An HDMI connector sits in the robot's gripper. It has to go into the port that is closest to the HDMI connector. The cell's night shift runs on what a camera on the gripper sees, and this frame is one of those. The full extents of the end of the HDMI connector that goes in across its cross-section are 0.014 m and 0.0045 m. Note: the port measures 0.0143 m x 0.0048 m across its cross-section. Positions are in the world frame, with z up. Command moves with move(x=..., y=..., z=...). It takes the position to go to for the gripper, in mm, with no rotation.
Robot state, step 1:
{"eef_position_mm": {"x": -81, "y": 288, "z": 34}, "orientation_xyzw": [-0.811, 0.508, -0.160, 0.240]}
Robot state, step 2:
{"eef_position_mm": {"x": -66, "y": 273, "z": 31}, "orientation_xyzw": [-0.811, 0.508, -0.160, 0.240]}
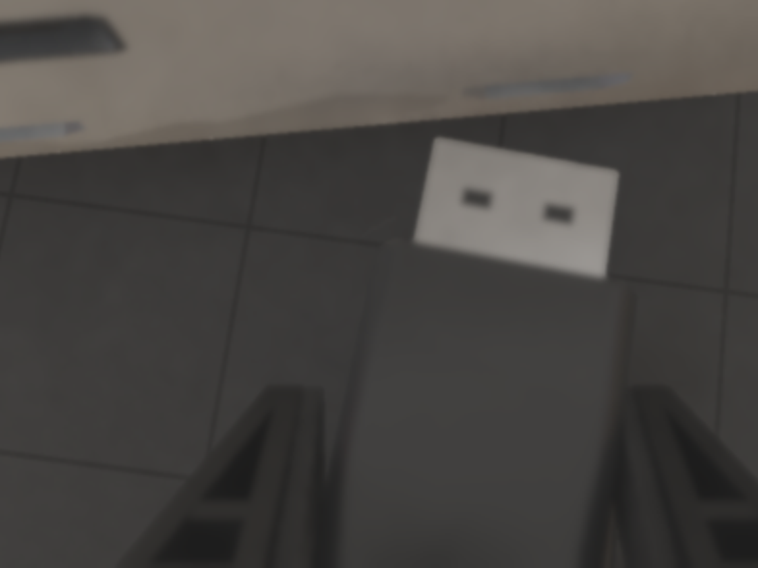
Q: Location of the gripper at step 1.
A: {"x": -81, "y": 288, "z": 34}

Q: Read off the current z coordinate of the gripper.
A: 31 mm
